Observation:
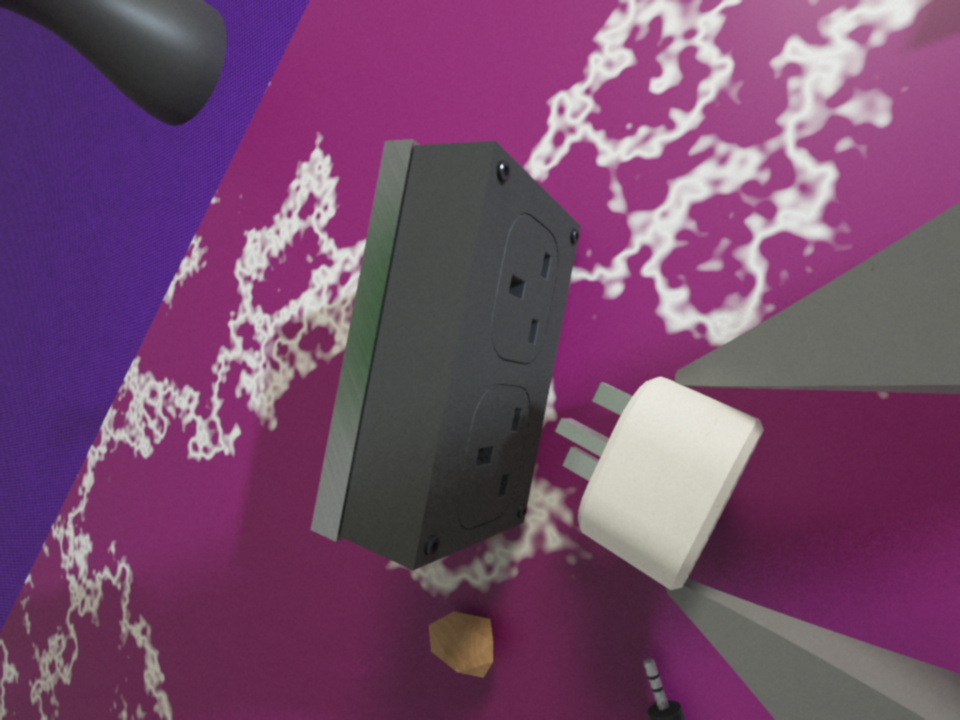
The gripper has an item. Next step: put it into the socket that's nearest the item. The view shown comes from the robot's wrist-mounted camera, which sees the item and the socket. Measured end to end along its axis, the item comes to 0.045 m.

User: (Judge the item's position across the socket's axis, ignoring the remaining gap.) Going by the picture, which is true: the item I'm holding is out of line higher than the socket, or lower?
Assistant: higher

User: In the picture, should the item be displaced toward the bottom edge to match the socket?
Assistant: Yes

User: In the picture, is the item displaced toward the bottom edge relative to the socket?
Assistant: No

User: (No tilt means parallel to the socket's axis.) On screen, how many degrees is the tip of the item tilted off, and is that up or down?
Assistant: 14°, up
